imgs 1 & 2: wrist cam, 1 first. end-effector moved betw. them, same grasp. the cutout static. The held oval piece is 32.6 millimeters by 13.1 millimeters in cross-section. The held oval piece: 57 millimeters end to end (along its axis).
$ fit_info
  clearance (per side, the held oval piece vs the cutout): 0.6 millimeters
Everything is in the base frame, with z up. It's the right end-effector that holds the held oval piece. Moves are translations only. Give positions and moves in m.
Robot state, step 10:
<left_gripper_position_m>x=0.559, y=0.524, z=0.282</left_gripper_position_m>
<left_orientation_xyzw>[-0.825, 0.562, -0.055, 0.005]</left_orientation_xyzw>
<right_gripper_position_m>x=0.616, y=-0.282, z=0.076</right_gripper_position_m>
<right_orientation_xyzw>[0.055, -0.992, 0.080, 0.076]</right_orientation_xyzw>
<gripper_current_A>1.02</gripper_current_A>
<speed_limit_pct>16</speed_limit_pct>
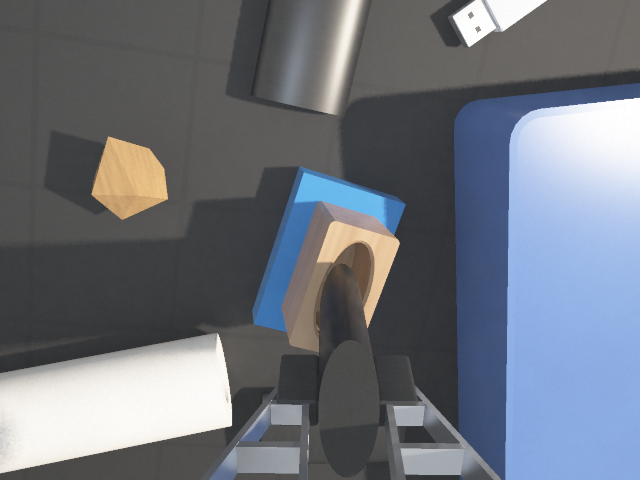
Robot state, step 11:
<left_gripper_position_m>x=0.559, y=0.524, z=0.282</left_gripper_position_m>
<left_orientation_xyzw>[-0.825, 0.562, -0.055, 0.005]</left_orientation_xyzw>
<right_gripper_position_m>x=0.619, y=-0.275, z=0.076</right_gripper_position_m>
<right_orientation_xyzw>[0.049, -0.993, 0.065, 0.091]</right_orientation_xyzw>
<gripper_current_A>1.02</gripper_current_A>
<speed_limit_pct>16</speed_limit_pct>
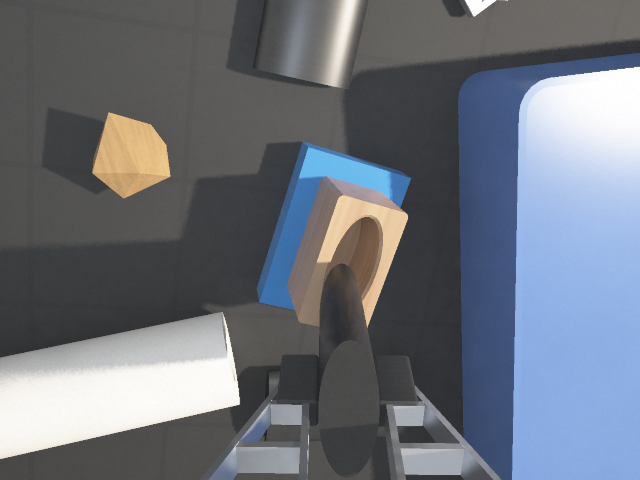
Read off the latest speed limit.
16%
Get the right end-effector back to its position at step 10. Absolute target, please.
x=0.616, y=-0.282, z=0.076
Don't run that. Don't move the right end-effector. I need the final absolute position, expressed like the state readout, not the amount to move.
x=0.619, y=-0.275, z=0.076
